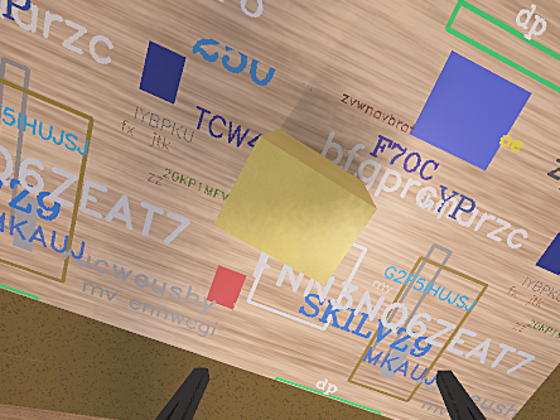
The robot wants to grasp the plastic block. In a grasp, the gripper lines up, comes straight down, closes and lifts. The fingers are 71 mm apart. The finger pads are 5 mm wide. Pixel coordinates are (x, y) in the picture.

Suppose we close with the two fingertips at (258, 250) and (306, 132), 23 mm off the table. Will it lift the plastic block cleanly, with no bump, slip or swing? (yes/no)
yes
